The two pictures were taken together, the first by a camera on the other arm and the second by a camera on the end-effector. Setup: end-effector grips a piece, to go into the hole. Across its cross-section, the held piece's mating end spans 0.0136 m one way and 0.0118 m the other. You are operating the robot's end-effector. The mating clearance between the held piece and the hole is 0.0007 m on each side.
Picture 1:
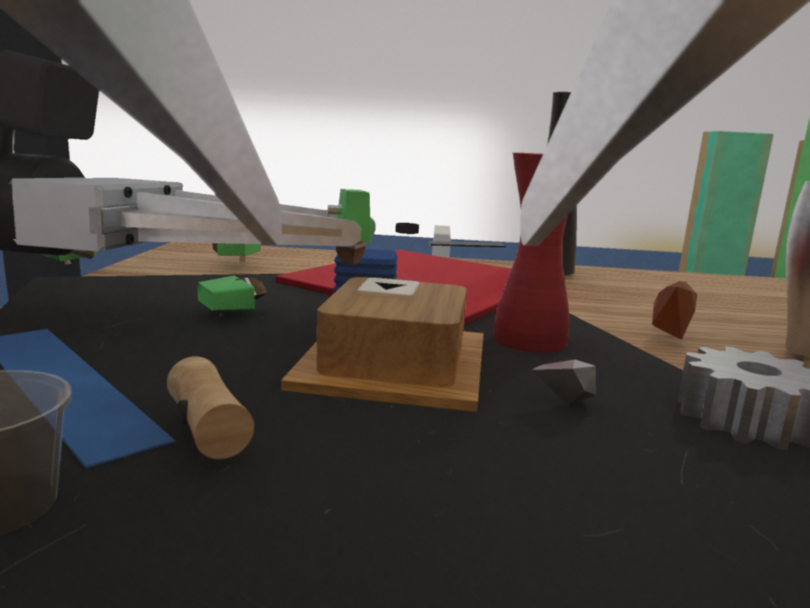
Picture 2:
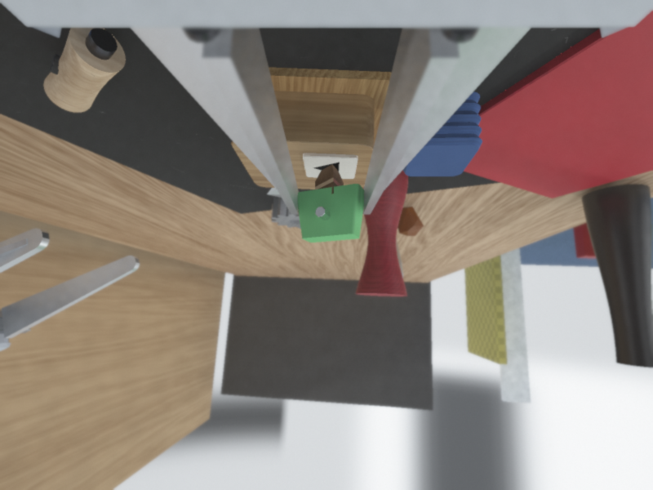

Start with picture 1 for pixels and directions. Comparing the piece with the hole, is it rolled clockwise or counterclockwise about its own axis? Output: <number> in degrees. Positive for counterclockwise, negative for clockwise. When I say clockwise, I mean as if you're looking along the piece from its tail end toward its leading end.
+22
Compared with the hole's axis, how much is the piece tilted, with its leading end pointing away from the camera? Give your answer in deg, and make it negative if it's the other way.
-3
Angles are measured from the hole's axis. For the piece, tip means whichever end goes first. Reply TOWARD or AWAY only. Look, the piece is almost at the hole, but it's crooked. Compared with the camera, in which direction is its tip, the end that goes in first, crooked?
TOWARD
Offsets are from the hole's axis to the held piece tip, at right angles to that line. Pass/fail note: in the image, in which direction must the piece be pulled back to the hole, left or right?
Right
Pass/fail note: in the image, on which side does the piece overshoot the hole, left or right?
Left
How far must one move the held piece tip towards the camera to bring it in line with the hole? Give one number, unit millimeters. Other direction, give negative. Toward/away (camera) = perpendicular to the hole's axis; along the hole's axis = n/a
+4.0
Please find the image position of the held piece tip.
(351, 263)
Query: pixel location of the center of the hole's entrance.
(389, 285)
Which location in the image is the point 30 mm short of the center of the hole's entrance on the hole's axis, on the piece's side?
(392, 219)
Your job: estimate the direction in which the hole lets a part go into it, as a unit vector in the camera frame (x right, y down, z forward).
[-0.05, 0.96, 0.27]
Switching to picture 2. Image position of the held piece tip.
(330, 169)
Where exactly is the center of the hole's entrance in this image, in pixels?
(330, 168)
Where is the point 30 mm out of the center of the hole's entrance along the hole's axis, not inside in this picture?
(327, 223)
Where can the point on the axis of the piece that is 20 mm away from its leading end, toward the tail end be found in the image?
(330, 210)
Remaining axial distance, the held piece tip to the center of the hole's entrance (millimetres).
8.8 mm
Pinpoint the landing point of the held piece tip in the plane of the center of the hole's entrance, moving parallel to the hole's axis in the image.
(331, 151)
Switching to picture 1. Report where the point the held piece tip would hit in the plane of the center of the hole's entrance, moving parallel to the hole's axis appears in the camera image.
(350, 281)
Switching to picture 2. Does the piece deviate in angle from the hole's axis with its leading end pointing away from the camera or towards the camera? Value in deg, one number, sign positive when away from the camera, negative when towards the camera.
0
